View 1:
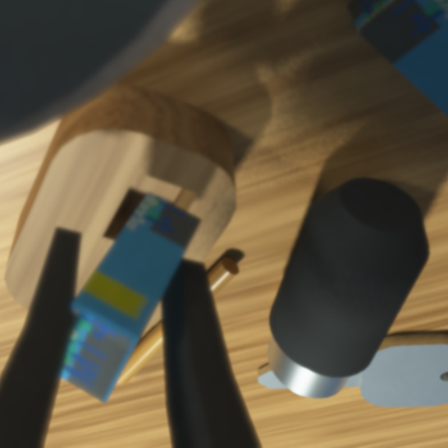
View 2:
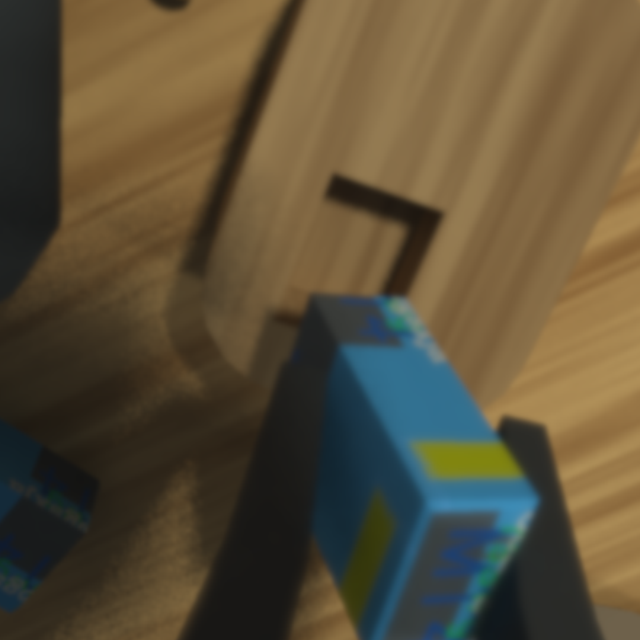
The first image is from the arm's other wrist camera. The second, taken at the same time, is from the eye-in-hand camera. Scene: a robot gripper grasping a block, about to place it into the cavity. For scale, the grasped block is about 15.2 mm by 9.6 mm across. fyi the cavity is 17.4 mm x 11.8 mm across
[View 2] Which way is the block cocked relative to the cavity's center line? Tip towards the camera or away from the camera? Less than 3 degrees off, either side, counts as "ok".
towards
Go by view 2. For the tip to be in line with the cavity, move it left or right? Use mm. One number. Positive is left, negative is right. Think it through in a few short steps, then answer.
Tip at [334, 360], cavity at [357, 267]
Gap along the axis ≈ 9.8 mm
Pushed straight in, it lands at [335, 310]
Its miss has a component of 21.3 px left
Scale that way ≈ 9.97 px/mm
Offset = 21.3 / 9.97 = 2.1 mm
Answer: -2.1
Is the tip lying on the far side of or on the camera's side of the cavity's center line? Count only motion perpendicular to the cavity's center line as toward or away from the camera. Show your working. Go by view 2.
View 2: tip at [334, 360], cavity at [357, 267]
View 1: tip at [161, 236], cavity at [148, 216]
Let g be the gap along the axis, d the offset away from view 2's camera, and s the offset to the right in view 2
s ≈ -2.1 mm
In view 2 it looks 8.7 mm out along the axis: 0.45 g + 0.89 d + 0.02 s = 8.7
In view 1 it looks 3.2 mm out along the axis: 0.69 g - 0.73 d - 0.01 s = 3.2
Solving: g = 9.8 mm, d = 4.9 mm
Answer: far side
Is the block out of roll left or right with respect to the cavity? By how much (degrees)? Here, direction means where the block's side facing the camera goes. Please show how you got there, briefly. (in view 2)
Across its tip, its midline runs from [292, 359] to [375, 362]
Matched to the cavity, that would run from [293, 355] to [373, 365]
So it's rolled about 5° left
Answer: 5 degrees left
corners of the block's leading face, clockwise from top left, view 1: [151, 193], [198, 218], [169, 276], [126, 252]
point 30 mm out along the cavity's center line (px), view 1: [142, 355]
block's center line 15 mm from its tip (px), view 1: [127, 292]
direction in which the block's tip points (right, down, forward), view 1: [0.38, -0.45, 0.80]
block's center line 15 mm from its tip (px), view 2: [390, 465]
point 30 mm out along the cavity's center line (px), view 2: [358, 442]
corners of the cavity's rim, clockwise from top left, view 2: [332, 172], [445, 212], [380, 356], [272, 320]
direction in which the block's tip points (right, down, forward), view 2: [-0.36, -0.49, 0.80]
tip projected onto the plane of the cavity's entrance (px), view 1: [162, 196]
